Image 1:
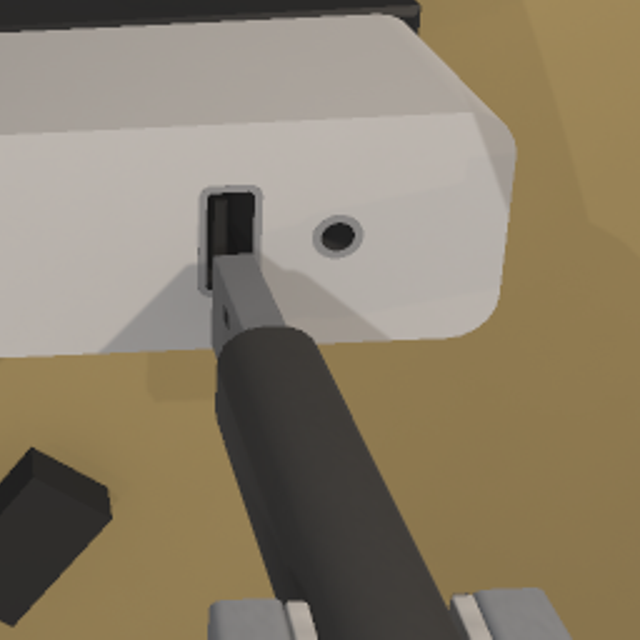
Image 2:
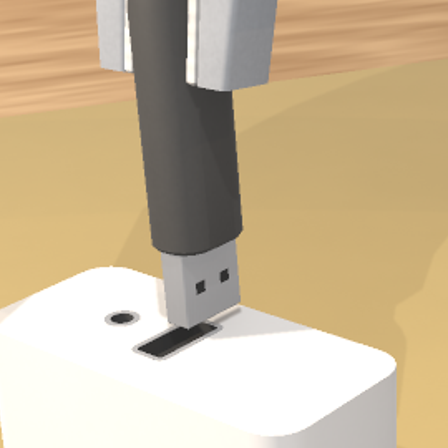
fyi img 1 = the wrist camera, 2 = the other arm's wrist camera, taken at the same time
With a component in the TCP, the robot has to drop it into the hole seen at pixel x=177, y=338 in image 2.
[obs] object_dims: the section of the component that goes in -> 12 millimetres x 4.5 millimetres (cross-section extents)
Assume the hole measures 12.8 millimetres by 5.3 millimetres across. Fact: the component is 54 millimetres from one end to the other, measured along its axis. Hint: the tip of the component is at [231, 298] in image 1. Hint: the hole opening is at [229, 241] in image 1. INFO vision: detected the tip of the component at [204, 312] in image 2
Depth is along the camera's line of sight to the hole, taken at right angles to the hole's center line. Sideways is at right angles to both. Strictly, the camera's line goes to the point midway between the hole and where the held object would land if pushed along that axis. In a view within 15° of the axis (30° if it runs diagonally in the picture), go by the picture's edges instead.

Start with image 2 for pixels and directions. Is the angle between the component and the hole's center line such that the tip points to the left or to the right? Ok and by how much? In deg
1° right
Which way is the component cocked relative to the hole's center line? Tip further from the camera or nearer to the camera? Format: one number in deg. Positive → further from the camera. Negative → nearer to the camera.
-1
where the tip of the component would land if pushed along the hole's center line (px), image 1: [227, 286]
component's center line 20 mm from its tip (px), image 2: [193, 188]
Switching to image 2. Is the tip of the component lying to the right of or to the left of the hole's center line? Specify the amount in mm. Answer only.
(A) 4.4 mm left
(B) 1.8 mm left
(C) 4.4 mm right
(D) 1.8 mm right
C
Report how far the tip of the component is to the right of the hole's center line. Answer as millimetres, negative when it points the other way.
4.4
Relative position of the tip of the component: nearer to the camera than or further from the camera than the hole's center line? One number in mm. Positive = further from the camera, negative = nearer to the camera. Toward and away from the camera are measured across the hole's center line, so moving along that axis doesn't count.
4.1
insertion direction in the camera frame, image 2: [0.07, 0.91, 0.42]
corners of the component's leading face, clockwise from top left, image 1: [212, 254], [253, 251], [250, 341], [210, 344]
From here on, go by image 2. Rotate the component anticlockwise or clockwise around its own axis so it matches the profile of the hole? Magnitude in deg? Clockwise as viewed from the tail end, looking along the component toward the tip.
0°
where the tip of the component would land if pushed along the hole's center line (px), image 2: [205, 324]
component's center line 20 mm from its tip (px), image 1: [292, 447]
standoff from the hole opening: 2.0 mm
